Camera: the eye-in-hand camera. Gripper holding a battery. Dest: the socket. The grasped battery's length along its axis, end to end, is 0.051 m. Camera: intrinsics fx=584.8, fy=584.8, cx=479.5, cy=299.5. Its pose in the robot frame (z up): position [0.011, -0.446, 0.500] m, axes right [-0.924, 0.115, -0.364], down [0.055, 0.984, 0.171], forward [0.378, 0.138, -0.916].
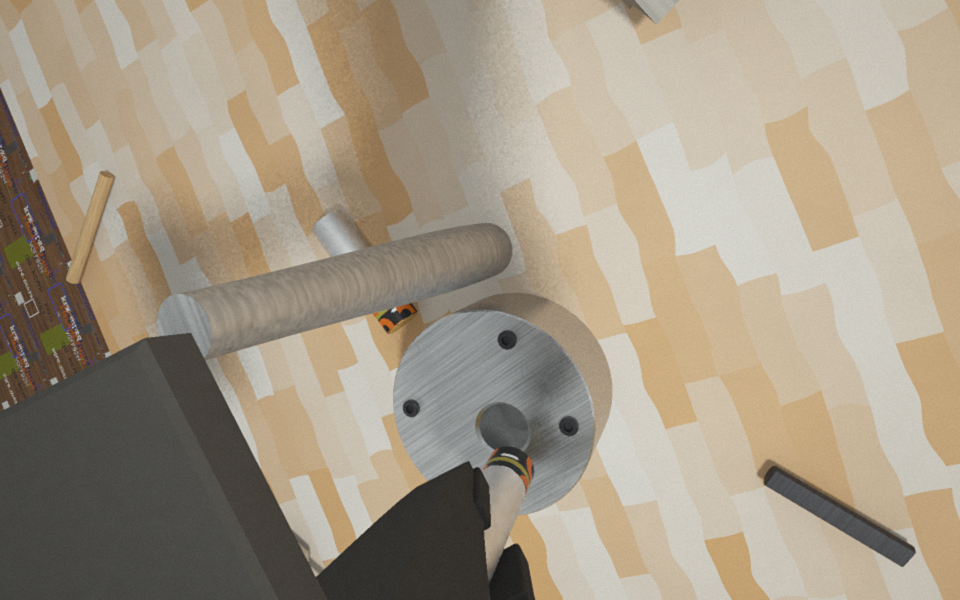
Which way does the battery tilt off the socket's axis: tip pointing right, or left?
Left
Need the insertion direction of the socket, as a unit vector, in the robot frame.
[0.00, 0.00, -1.00]
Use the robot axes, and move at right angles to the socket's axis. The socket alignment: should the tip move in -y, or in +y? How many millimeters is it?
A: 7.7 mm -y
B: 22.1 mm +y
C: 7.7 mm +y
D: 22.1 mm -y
A
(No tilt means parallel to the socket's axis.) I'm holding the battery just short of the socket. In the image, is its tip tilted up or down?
Up
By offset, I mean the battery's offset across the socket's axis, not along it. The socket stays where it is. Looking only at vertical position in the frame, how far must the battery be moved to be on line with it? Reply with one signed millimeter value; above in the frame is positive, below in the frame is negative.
+7.0 mm
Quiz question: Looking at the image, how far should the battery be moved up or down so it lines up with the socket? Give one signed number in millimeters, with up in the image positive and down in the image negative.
+7.0 mm
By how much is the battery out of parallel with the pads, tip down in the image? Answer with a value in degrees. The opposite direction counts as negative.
-6.0
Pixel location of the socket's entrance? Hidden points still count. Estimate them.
(502, 430)
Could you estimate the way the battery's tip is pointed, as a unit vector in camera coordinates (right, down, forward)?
[0.31, -0.28, 0.91]
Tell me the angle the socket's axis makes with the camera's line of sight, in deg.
29.6°
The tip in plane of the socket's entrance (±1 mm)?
No
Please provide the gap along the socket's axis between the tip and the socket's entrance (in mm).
9.5 mm
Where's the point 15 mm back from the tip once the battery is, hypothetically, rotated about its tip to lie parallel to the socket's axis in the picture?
(494, 490)
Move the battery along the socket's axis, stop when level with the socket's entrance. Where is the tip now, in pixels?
(520, 453)
